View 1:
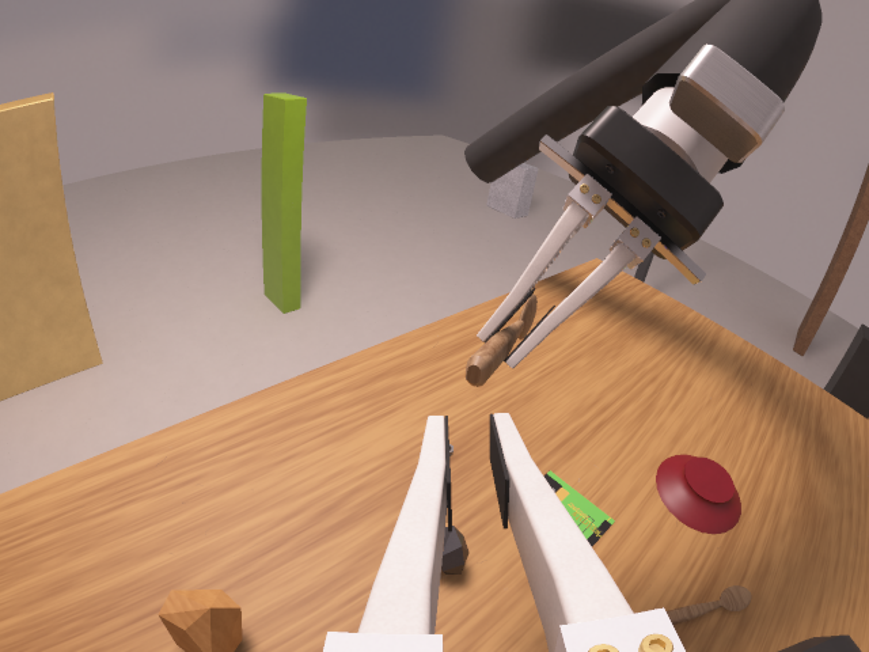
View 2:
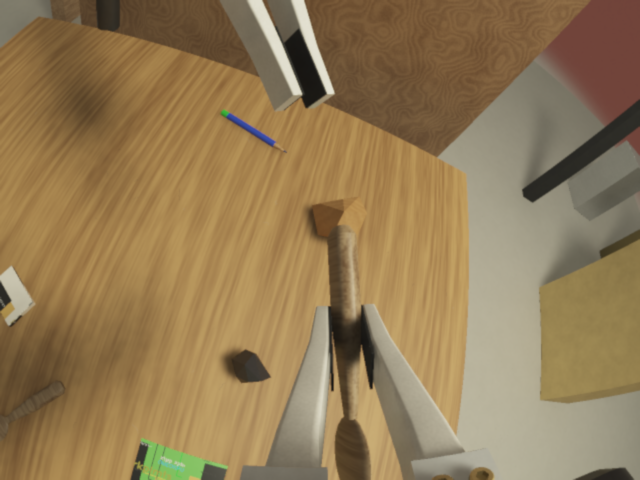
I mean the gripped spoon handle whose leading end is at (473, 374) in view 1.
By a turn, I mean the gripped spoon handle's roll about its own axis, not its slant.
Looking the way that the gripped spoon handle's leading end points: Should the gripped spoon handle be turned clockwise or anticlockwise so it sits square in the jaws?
Anticlockwise
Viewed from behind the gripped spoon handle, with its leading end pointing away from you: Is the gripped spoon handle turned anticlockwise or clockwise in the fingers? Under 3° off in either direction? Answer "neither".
Clockwise
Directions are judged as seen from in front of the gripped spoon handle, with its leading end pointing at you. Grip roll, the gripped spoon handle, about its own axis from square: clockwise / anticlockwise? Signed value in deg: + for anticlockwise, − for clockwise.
29
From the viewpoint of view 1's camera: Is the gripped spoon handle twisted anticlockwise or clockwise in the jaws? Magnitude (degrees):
Anticlockwise, 29°
